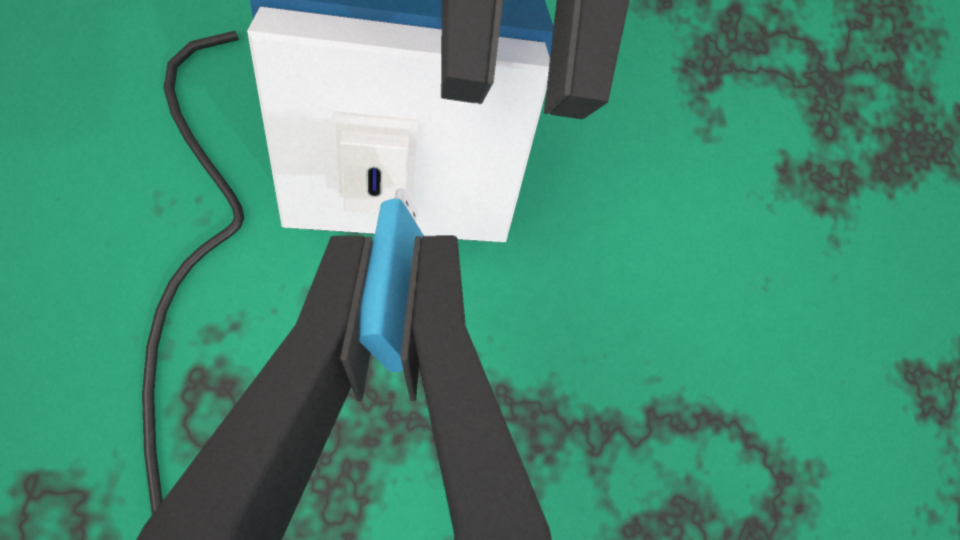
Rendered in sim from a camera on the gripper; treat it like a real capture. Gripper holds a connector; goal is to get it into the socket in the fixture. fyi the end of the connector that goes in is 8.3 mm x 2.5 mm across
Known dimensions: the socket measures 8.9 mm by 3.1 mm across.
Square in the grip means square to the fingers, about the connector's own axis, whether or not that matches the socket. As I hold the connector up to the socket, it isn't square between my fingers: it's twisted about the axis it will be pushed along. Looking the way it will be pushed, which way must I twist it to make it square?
Clockwise
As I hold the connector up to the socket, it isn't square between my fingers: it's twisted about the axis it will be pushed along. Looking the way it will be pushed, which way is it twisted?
Counterclockwise
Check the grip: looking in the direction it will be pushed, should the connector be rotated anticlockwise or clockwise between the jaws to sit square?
It should be rotated clockwise between the jaws.
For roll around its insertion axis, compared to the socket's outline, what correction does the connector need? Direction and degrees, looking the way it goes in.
Clockwise 29°
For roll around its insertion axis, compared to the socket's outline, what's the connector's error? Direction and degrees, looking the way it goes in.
Counterclockwise 29°
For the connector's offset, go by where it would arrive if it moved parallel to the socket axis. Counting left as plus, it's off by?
-8.0 mm
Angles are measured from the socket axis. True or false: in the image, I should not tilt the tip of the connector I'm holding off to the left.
False
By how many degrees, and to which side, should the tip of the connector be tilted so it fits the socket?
3° to the left
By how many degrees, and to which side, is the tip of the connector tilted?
3° to the right
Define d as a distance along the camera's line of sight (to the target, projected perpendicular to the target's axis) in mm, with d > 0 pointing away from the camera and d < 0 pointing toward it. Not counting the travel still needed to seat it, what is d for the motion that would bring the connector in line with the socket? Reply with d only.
3.2
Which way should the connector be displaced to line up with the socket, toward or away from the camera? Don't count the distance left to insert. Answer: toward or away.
away
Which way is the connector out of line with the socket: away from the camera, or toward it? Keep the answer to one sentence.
It is out of line toward the camera.
